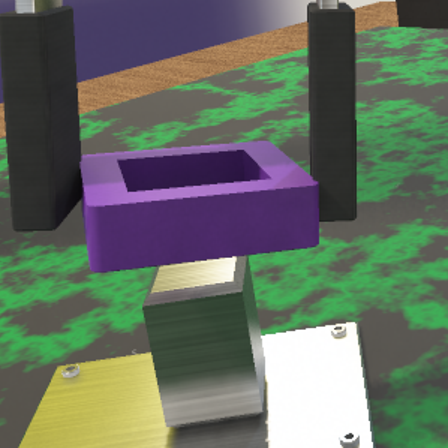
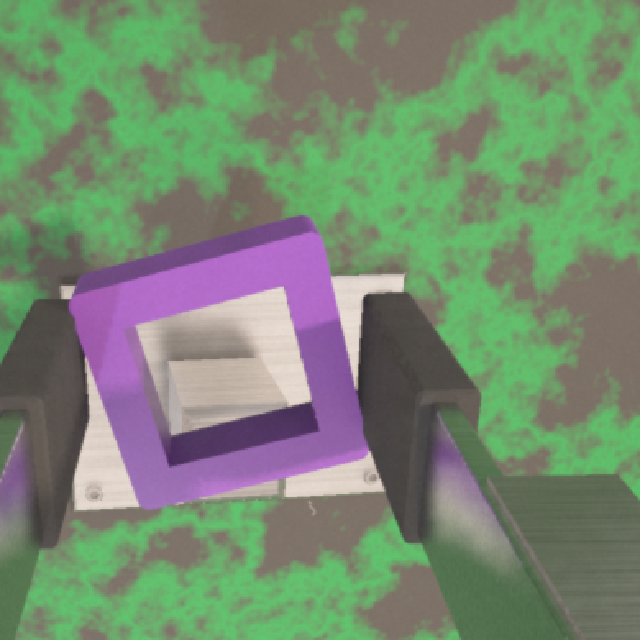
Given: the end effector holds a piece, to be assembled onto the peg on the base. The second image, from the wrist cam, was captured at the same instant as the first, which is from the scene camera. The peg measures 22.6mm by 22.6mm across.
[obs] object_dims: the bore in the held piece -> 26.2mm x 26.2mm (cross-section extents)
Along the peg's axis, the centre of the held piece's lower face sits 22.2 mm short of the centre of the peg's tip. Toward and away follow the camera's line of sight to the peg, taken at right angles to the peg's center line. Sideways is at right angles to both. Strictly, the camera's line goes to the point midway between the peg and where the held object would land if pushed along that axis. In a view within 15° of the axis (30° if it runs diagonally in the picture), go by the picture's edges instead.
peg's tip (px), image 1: [196, 269]
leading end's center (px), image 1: [193, 227]
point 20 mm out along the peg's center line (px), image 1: [181, 190]
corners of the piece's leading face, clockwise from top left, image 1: [81, 209], [269, 191], [322, 247], [90, 274]
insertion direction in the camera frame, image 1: [0.12, 0.96, 0.23]
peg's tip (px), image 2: [236, 457]
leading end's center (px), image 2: [222, 353]
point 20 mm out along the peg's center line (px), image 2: [253, 501]
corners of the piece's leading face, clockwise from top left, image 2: [74, 275], [311, 211], [359, 426], [144, 477]
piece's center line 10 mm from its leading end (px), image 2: [223, 376]
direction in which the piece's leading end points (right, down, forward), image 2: [0.01, -0.41, 0.91]
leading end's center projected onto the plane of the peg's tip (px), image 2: [205, 319]
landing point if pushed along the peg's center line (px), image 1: [211, 328]
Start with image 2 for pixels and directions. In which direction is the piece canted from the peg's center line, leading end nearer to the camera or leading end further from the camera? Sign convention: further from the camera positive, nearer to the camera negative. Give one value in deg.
-1
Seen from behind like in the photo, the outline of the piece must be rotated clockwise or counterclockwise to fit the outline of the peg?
clockwise
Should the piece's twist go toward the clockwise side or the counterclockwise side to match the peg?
clockwise
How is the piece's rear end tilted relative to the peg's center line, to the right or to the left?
left
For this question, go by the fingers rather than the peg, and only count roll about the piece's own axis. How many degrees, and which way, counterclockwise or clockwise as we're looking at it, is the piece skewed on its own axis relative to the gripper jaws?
14 degrees counterclockwise
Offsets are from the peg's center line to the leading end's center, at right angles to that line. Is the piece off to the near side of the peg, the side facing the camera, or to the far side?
near
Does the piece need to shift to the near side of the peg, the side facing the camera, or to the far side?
far
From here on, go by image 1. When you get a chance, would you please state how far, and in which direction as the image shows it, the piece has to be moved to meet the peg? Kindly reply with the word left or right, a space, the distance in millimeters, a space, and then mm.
left 1.0 mm
